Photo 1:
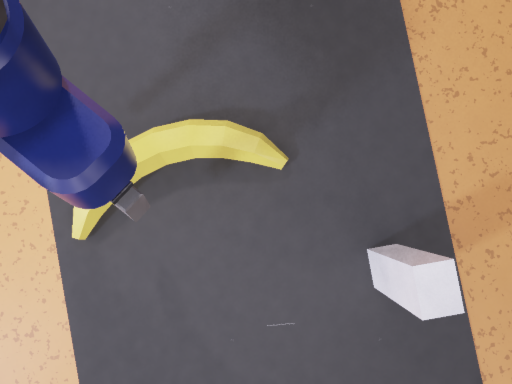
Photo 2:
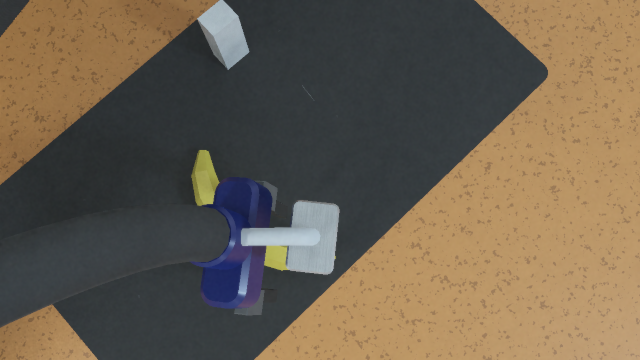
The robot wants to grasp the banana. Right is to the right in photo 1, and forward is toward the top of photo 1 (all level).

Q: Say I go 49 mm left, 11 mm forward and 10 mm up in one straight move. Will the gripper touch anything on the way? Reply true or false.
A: false
